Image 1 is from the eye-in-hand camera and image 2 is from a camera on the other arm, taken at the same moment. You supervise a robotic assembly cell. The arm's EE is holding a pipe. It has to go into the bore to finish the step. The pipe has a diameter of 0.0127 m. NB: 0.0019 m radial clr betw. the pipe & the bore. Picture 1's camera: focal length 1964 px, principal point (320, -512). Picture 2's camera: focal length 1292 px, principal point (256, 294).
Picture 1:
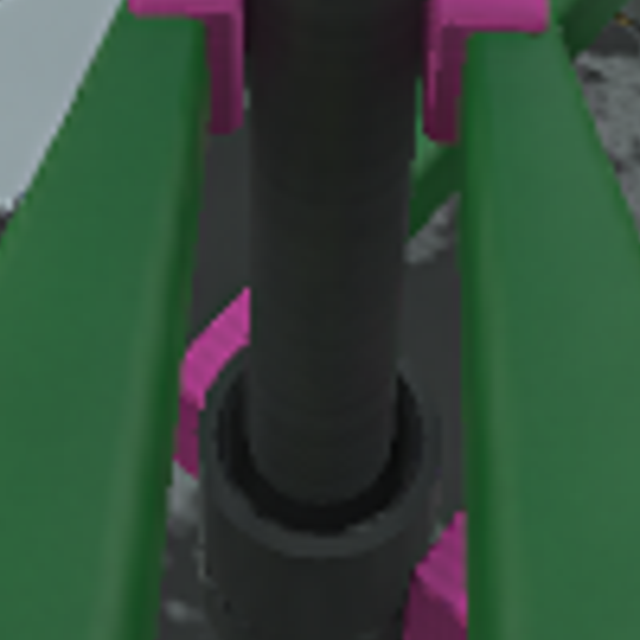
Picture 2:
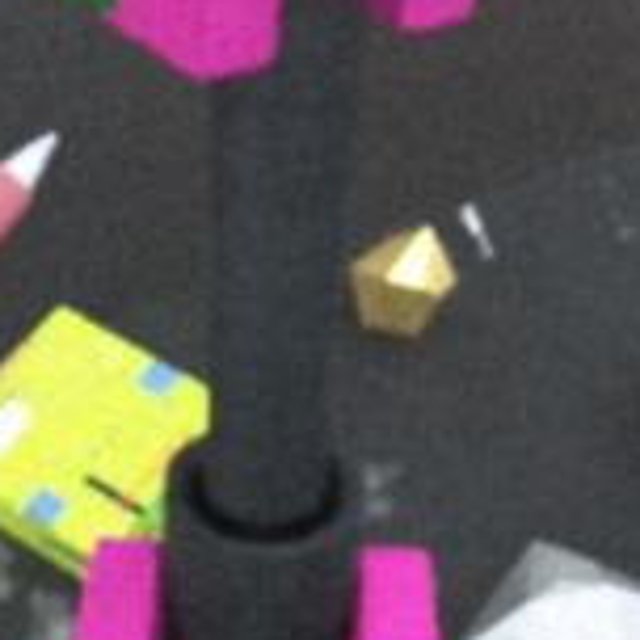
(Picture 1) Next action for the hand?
It's lined up and straight, so slide it straight in.
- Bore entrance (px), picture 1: (319, 433)
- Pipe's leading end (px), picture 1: (319, 432)
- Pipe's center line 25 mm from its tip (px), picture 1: (327, 261)
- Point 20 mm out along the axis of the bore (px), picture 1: (325, 298)
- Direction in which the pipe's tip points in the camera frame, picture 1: [-0.02, 0.82, 0.57]
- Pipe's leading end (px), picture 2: (264, 482)
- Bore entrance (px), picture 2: (264, 483)
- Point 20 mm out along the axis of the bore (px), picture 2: (272, 326)
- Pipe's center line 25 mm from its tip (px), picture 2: (275, 281)
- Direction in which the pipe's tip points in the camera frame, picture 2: [-0.04, 0.84, 0.54]
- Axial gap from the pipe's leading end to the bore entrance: 0.2 mm
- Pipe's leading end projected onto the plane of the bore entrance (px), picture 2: (264, 483)
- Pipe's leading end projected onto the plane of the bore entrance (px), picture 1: (319, 433)

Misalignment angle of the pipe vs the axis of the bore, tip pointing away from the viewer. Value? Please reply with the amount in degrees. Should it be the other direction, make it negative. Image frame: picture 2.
0
